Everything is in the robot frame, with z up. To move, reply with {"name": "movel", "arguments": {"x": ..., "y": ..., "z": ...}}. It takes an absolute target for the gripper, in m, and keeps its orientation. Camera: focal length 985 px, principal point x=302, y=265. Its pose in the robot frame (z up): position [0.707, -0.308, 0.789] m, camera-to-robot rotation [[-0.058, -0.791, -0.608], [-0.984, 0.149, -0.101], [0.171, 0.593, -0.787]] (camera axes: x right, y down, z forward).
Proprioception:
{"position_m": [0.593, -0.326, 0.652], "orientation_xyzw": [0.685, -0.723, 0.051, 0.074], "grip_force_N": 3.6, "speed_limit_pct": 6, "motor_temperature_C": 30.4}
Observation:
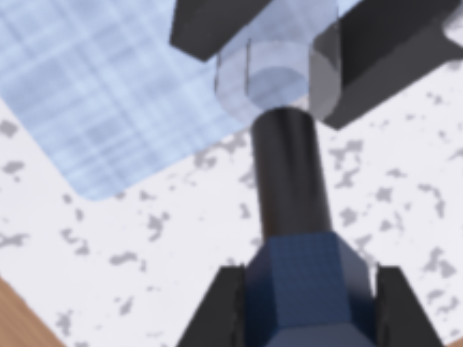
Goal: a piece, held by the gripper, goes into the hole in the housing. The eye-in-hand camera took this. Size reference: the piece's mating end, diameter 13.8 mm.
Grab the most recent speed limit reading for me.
6%

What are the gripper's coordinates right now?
[0.593, -0.326, 0.652]

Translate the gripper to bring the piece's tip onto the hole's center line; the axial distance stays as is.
{"name": "movel", "arguments": {"x": 0.591, "y": -0.325, "z": 0.651}}
